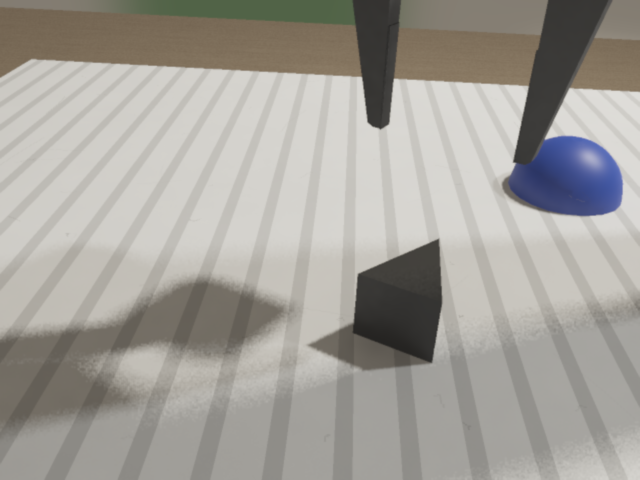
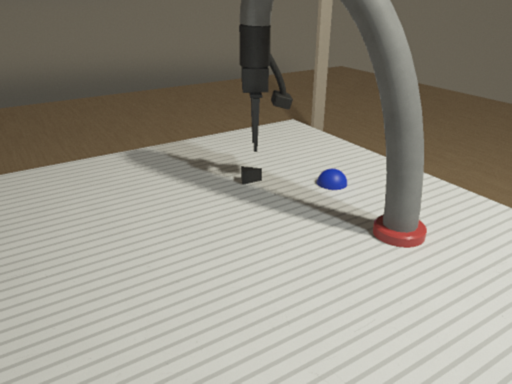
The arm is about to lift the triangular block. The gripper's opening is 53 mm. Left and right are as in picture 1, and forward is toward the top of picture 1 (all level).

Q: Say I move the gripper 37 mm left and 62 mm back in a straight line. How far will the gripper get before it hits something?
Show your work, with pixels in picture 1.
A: Path of the gripper's tip: (447, 142) to (359, 217)
Height above the table: 82 mm to 82 mm
Nothing is in the way.
Answer: All the way
